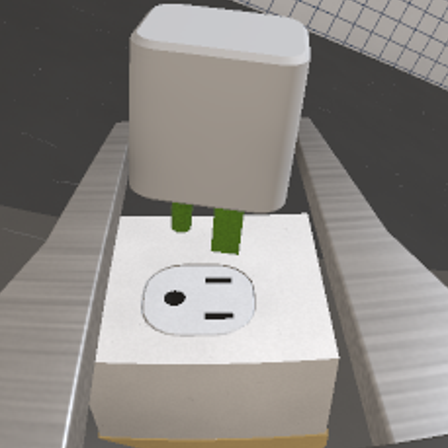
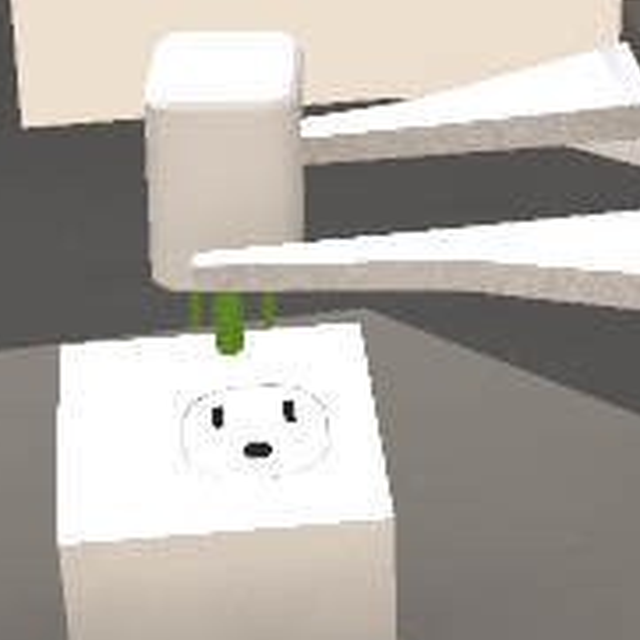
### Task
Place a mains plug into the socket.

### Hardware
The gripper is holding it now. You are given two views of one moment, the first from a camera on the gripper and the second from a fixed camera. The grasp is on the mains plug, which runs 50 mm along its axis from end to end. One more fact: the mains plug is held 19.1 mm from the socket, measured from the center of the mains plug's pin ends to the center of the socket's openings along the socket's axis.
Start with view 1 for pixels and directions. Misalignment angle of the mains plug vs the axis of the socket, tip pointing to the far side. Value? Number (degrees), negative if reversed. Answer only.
+2

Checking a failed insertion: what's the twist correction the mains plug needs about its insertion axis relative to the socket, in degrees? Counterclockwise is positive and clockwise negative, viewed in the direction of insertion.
6°

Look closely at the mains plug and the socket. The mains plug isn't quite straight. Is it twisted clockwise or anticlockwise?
clockwise

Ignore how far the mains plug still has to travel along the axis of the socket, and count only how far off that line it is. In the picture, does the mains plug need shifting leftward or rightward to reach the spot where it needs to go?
It needs shifting leftward.

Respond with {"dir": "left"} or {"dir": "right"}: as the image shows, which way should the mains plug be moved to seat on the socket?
{"dir": "left"}

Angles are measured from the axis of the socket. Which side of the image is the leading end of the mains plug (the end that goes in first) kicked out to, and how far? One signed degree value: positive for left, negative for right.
6°

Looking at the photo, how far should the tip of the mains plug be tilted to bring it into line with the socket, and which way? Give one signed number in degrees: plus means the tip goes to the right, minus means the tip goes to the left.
6°

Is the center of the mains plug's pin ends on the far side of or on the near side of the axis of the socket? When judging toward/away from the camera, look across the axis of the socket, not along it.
far side
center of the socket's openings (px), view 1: (198, 297)
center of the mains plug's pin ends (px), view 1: (205, 231)
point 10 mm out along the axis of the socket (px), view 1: (195, 268)
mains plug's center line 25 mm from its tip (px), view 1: (213, 141)
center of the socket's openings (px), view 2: (255, 430)
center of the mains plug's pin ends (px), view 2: (231, 334)
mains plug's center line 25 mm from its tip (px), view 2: (228, 204)
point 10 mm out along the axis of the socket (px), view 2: (252, 384)
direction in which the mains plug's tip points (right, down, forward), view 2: [0.01, 0.89, 0.45]
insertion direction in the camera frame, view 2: [0.04, 0.84, 0.54]
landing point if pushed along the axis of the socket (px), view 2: (237, 423)
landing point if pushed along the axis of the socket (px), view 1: (208, 289)

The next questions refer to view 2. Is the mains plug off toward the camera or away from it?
away
